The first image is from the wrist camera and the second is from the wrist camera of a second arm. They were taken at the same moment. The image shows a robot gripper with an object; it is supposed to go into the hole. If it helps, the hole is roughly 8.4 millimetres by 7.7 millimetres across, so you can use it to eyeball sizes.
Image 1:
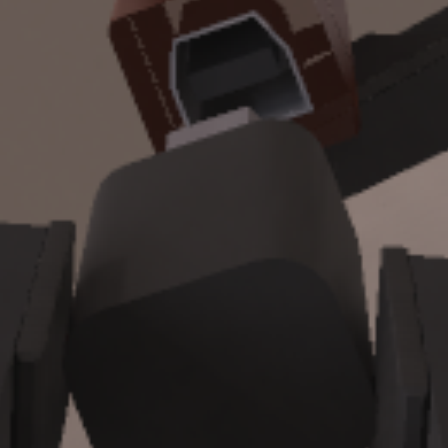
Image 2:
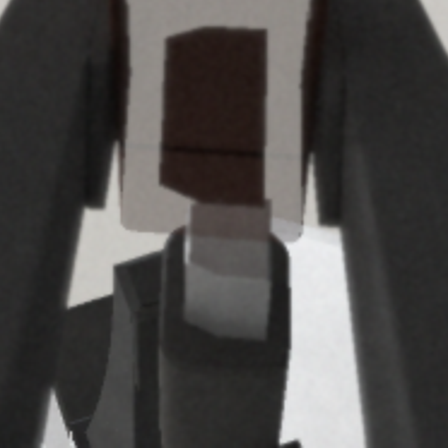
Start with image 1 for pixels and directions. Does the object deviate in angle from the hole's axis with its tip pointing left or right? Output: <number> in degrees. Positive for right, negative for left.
0
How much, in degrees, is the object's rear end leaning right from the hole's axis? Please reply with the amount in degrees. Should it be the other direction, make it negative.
0
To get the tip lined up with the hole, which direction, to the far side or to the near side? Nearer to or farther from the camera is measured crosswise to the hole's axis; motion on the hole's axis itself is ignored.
near side
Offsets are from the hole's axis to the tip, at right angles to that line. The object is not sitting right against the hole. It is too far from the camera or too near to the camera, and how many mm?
Too far from the camera, by 1.7 mm.
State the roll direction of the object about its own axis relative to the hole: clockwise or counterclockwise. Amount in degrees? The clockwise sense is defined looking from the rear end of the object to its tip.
0 deg
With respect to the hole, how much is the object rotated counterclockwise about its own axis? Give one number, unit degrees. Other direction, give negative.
0
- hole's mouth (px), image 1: (233, 78)
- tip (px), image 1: (228, 168)
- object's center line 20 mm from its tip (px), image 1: (223, 273)
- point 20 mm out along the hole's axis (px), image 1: (228, 162)
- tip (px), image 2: (228, 236)
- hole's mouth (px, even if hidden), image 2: (212, 152)
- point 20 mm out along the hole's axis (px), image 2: (209, 263)
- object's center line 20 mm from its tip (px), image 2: (223, 332)
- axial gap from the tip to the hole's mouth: 15.9 mm
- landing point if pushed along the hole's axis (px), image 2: (232, 145)
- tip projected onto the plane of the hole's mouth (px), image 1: (232, 101)
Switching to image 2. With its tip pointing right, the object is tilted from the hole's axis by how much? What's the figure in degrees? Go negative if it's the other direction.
0
